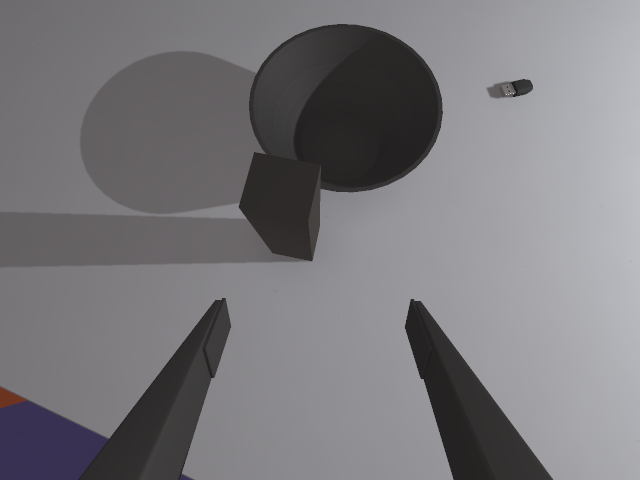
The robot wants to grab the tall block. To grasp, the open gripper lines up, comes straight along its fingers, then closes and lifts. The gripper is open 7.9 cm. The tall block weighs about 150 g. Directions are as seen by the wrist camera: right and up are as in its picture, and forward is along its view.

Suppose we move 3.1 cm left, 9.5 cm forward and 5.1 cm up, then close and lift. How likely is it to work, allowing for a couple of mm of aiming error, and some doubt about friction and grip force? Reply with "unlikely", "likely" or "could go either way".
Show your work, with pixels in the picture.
Open fingertips: (224, 214) and (329, 215)
Their height above the table: 6.2 cm
Way in: clear.
The fingers overlap it by 4.2 cm from their tips.
Width at the pads: 3.9 cm
Once gripped, the pads press on it head-on.
Weight: about 150 g
Center of mass: (290, 220)
The pads can hold that.
Answer: likely

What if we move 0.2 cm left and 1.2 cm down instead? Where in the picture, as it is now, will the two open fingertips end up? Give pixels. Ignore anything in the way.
(225, 340) and (403, 341)

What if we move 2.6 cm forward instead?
(243, 300) and (393, 301)

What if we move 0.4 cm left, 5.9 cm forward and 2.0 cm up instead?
(249, 258) and (373, 258)

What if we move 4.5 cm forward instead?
(251, 294) and (385, 295)
